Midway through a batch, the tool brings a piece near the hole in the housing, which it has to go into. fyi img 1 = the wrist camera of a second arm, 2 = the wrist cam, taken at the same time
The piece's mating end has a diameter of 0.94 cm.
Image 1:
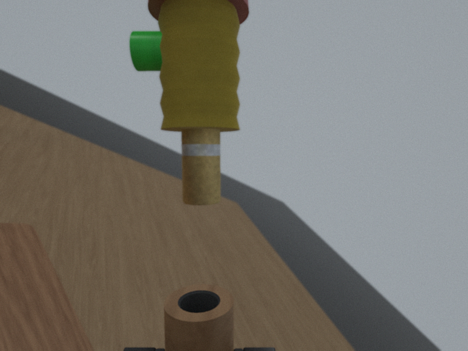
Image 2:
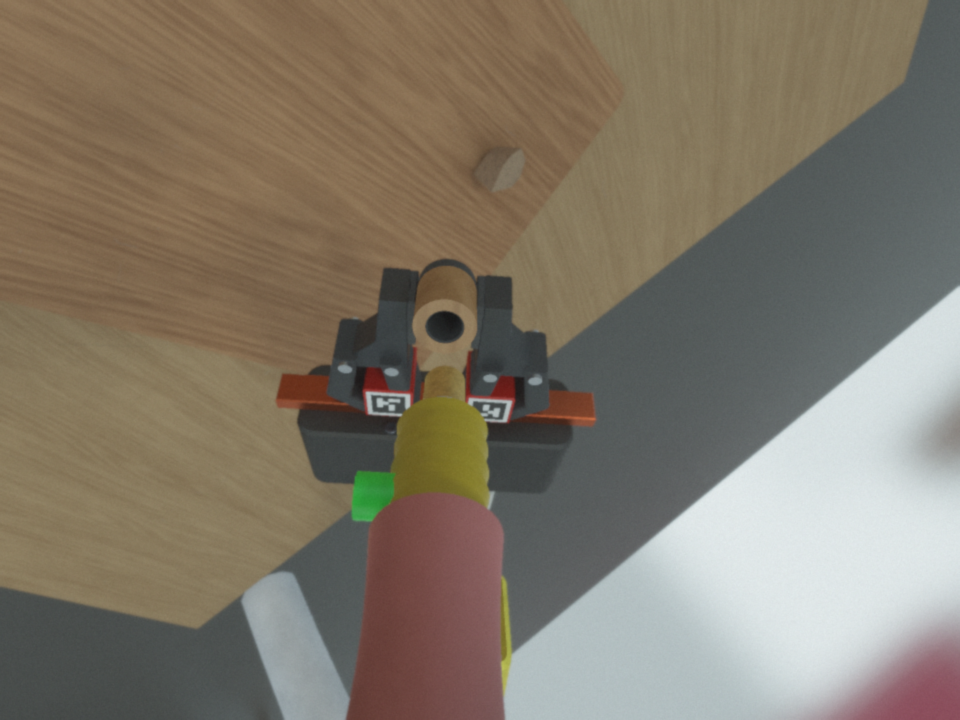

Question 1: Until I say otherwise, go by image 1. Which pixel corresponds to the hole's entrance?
(199, 300)
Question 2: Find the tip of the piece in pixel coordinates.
(201, 202)
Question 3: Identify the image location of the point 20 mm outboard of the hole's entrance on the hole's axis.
(198, 223)
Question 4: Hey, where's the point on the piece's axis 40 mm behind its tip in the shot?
(199, 35)
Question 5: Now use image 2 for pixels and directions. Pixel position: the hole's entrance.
(444, 327)
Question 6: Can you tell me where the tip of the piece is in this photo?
(445, 380)
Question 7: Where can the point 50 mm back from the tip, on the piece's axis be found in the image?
(435, 562)
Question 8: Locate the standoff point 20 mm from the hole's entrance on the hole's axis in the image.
(442, 372)
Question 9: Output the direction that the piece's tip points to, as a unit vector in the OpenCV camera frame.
[-0.01, -0.58, 0.81]
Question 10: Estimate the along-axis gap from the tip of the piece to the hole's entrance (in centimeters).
2.51 cm
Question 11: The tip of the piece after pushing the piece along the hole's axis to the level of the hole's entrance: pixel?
(448, 322)
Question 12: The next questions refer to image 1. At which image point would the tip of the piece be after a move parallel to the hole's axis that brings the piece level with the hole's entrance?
(202, 297)
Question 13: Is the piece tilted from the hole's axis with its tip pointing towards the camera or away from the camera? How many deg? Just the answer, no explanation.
towards, 1°
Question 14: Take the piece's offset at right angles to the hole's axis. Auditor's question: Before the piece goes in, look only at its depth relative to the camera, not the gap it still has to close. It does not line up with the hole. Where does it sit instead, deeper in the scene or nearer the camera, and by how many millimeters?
Deeper in the scene, 1.4 mm
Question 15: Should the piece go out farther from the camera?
No
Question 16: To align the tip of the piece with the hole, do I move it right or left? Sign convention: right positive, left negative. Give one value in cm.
-0.10
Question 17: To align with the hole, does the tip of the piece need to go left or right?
left
